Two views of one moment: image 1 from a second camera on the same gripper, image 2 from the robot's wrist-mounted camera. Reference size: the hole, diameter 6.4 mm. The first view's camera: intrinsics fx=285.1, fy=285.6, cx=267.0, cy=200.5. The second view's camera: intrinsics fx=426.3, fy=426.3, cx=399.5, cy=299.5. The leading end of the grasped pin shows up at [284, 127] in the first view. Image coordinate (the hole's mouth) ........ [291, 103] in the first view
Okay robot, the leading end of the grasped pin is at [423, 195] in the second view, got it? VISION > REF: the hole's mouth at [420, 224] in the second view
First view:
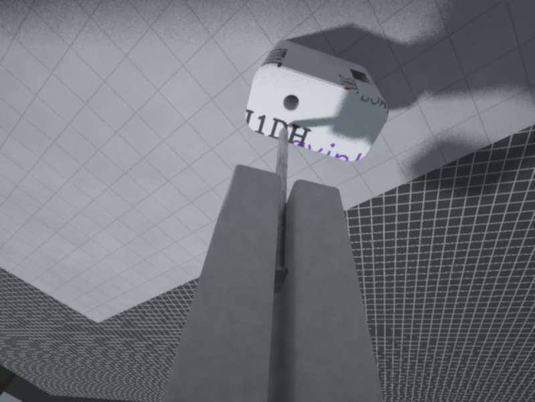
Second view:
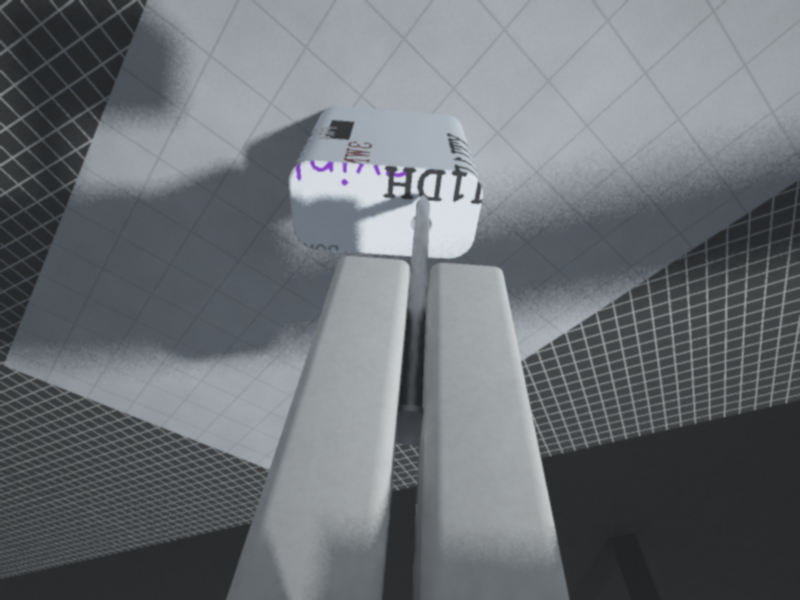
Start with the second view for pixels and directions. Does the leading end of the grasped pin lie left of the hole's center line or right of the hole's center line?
Right
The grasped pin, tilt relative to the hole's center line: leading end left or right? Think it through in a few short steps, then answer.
Leading end at [423, 195]
50 mm back along its center line: [416, 307]
If it were straight, that would be at [432, 309]
The difference has a component of 15.8 px left
At about 5.12 px/mm, that's 15.8 / 5.12 = 3.1 mm
Its tail end leans asin(3.1 / 50) = 4° that way, so its leading end points right
Answer: Right
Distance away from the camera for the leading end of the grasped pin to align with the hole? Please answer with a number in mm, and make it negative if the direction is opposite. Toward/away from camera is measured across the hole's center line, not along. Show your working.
The second view: leading end at [423, 195], hole at [420, 224]
The first view: leading end at [284, 127], hole at [291, 103]
Let g be the gap along the axis, d the offset away from the second view's camera, and s the offset to the right in the second view
s ≈ 1.5 mm
In the second view it looks -8.1 mm out along the axis: 0.49 g + 0.87 d - 0.01 s = -8.1
In the first view it looks 10.0 mm out along the axis: 0.32 g - 0.95 d + 0.03 s = 10.0
Solving: g = 1.3 mm, d = -10.0 mm
Answer: 10.0
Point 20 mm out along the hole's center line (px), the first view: [287, 122]
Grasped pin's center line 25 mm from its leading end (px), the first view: [282, 156]
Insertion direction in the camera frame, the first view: [0.13, -0.61, 0.79]
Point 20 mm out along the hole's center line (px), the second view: [422, 261]
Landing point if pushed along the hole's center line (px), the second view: [423, 193]
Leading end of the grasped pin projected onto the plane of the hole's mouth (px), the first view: [284, 125]
